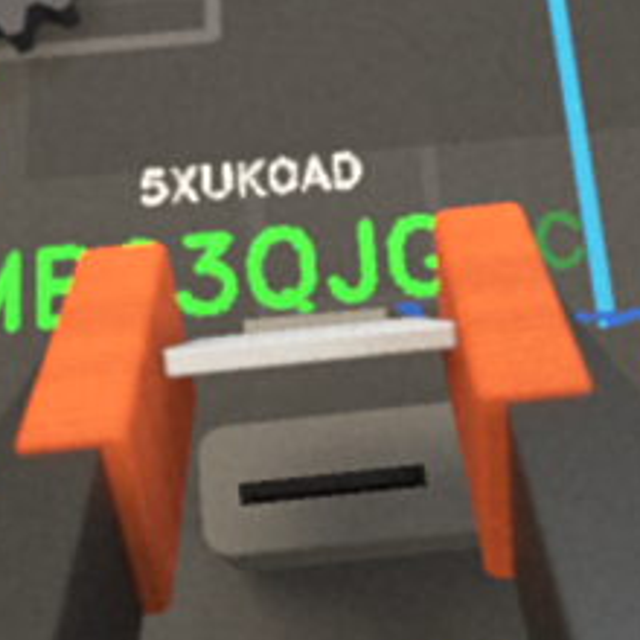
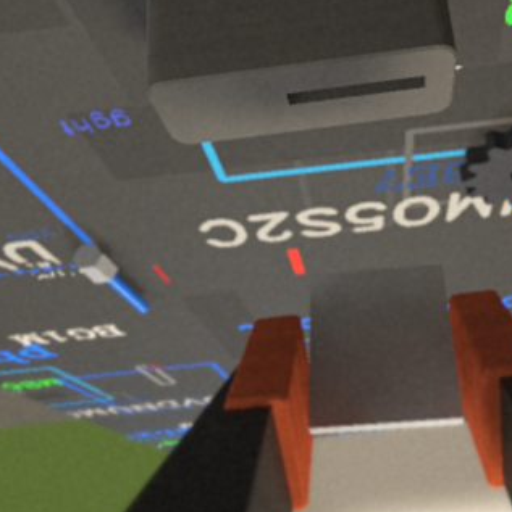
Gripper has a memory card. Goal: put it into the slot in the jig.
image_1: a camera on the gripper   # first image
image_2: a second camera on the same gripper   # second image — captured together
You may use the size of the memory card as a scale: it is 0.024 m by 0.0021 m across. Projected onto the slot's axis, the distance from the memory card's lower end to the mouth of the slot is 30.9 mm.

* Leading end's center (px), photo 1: (309,337)
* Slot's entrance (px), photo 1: (332,484)
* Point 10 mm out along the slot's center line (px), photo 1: (328,472)
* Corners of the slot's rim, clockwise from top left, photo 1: (238,483), (424,463), (427,486), (239,506)
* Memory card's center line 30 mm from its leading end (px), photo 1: (311,348)
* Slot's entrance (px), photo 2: (356,90)
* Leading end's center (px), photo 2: (376,272)
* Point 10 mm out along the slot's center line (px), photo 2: (361,138)
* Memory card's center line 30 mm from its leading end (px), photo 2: (385,415)
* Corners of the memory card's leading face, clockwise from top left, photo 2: (310,274), (442,263), (441,271), (312,281)
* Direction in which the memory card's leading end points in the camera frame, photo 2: [-0.03, -0.82, 0.57]
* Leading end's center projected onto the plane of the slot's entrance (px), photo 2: (359,129)
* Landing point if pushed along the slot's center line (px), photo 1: (325,401)
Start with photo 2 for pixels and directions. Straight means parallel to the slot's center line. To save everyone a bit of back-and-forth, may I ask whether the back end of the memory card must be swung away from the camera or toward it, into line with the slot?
Away
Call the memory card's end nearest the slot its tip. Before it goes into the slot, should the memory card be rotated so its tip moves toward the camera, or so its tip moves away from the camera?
It should be rotated so its tip moves toward the camera.
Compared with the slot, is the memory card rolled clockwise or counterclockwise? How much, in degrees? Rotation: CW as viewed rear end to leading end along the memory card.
0°
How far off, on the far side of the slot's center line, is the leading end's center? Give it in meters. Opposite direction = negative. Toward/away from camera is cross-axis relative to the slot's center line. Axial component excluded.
+0.011
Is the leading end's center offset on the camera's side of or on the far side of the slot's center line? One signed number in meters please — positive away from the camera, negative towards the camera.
+0.011
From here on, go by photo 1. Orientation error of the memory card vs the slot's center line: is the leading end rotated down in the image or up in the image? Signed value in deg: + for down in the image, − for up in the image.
-18
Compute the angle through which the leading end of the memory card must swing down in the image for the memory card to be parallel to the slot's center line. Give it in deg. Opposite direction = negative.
+18
